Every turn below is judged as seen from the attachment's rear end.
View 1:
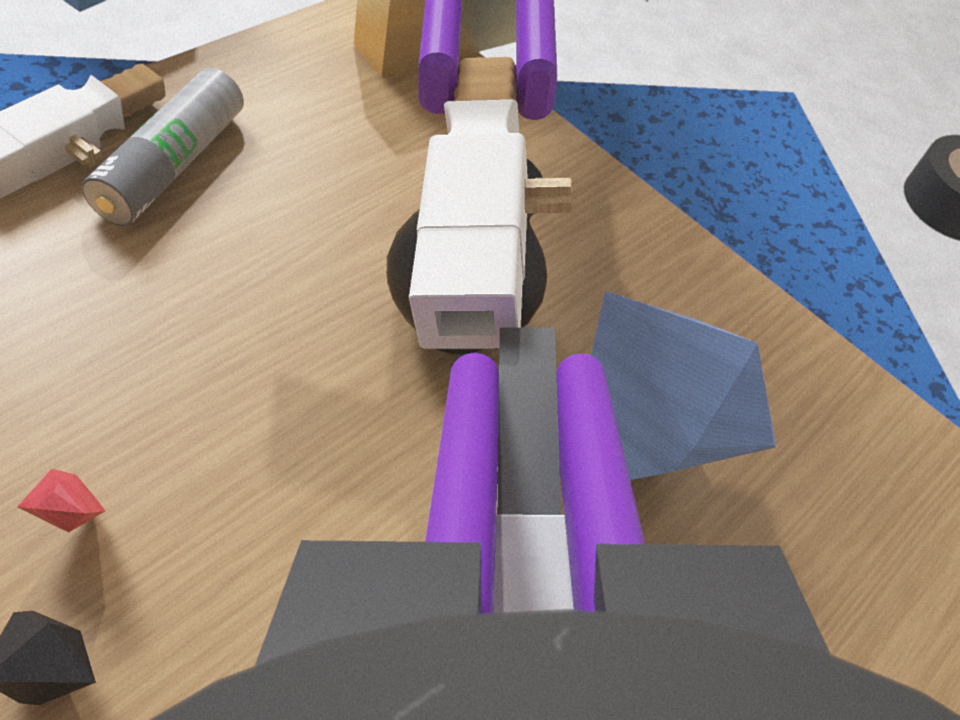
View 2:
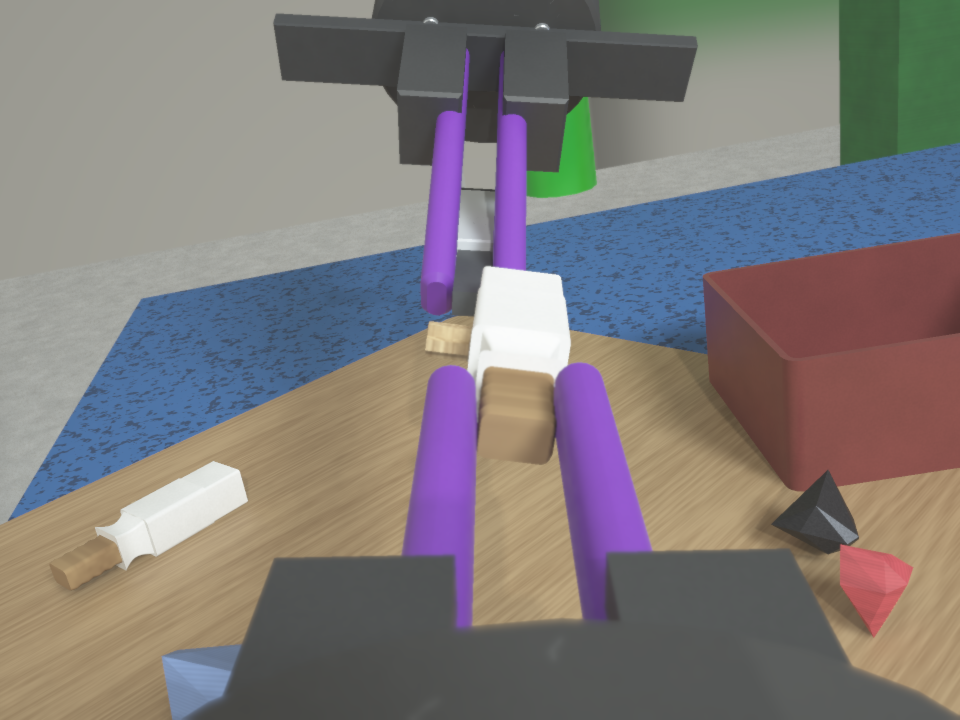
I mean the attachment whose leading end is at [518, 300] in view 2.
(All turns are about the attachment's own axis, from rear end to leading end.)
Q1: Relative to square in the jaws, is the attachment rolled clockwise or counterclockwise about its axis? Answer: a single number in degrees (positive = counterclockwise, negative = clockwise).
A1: -8

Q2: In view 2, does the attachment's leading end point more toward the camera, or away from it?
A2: away

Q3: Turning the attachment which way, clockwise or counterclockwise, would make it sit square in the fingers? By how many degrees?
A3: counterclockwise, 8 deg
